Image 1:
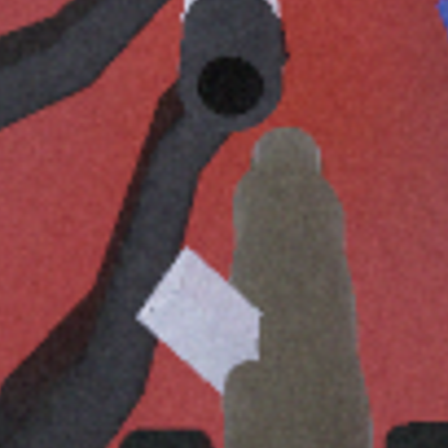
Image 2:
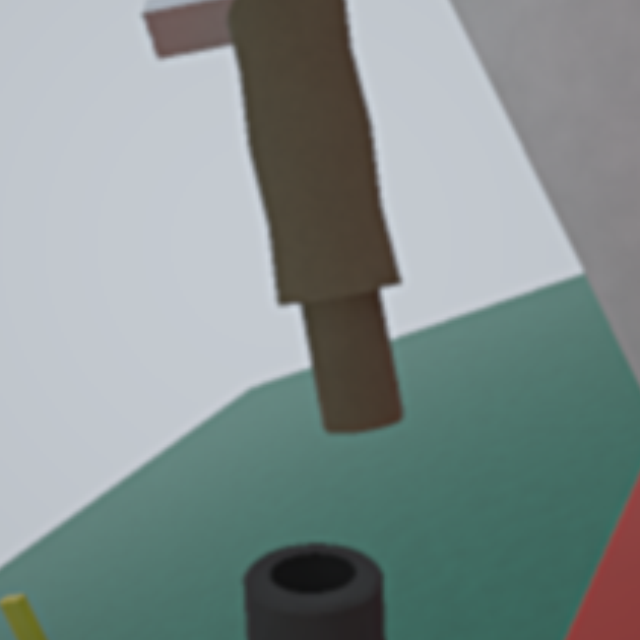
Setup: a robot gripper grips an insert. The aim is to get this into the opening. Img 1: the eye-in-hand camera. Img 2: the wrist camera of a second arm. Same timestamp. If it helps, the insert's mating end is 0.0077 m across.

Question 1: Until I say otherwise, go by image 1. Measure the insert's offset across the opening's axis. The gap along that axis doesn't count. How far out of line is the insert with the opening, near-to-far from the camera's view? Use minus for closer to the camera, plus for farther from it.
+1 mm

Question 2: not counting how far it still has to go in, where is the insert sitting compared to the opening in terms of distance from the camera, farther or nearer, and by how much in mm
farther, 1 mm

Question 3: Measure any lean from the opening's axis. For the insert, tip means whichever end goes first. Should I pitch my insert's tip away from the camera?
No.

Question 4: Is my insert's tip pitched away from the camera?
Yes.

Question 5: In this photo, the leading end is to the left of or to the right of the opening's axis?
Right

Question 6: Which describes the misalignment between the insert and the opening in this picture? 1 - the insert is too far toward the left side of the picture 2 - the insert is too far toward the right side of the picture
2
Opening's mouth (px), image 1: [230, 86]
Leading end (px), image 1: [286, 159]
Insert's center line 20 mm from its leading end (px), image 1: [290, 255]
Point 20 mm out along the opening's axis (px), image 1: [229, 194]
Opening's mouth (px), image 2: [312, 572]
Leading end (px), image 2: [364, 424]
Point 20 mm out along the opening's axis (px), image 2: [301, 353]
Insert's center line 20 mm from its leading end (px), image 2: [324, 212]
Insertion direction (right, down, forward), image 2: [0.05, 0.99, 0.09]
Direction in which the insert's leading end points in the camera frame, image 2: [0.18, 0.98, -0.04]
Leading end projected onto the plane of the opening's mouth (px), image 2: [369, 553]
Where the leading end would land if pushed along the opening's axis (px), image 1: [282, 95]

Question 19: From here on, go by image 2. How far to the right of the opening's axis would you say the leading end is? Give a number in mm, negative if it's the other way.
5

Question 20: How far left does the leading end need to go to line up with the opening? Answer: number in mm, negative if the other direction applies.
5
